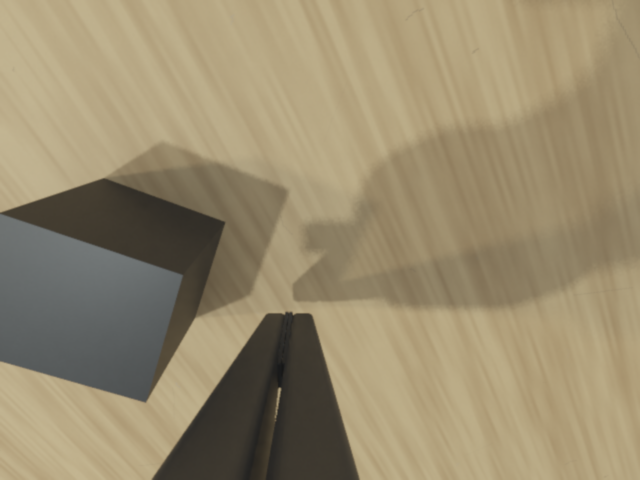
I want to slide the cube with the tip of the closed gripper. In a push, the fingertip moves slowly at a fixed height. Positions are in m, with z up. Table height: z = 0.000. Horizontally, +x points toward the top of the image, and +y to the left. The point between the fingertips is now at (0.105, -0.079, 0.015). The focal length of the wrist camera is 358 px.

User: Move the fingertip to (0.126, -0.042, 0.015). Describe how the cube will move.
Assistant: It slides, and turns counterclockwise by about 20° (seen from above).

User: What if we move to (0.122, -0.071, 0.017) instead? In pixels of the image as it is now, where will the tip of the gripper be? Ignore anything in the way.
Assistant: (262, 281)
